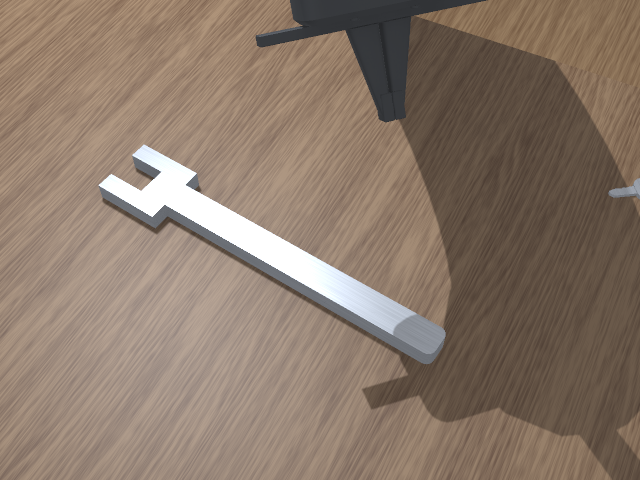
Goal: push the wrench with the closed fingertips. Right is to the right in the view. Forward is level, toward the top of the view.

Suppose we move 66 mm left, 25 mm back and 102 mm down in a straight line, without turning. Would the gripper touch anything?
No.
